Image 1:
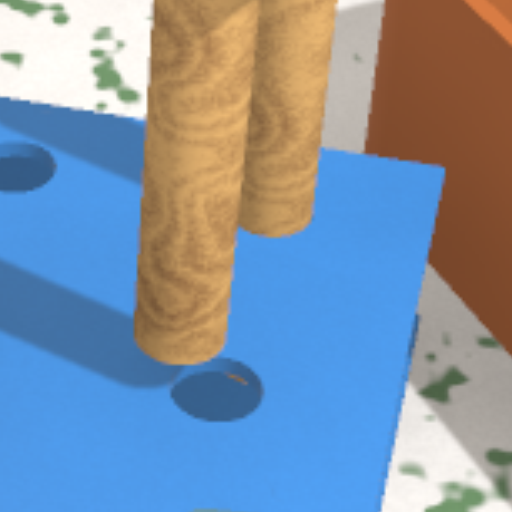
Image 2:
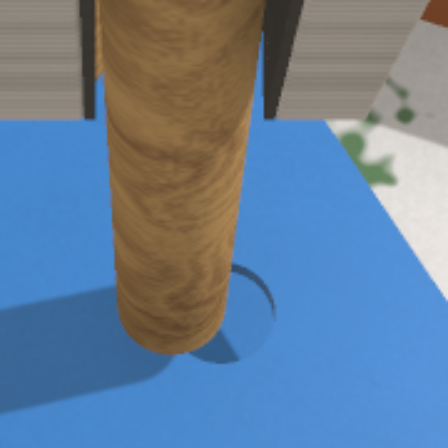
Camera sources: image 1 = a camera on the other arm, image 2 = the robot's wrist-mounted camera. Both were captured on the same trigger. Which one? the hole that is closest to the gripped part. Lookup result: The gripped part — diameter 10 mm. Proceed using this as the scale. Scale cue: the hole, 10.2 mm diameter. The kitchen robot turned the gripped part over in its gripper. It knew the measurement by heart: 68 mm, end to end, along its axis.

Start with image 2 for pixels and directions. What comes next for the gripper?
Shift the gripped part 0.0047 m right and 0.0014 m away from the camera. Then guide it straight in.
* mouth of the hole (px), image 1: [216, 388]
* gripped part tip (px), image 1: [179, 333]
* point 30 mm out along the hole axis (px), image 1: [234, 172]
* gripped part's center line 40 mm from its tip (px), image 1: [204, 25]
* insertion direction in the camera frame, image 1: [0.04, 0.75, 0.66]
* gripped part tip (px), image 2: [171, 303]
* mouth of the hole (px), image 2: [221, 312]
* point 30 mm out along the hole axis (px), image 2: [234, 186]
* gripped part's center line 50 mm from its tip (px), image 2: [181, 30]
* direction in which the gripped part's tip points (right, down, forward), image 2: [0.02, 0.25, 0.97]
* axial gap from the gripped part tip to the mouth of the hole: 0.0057 m
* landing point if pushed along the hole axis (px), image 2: [171, 323]
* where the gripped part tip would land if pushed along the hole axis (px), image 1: [177, 371]
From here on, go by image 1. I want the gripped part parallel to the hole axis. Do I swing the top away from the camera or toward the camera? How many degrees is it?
0°
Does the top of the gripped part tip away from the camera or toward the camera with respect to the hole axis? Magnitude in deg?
0°
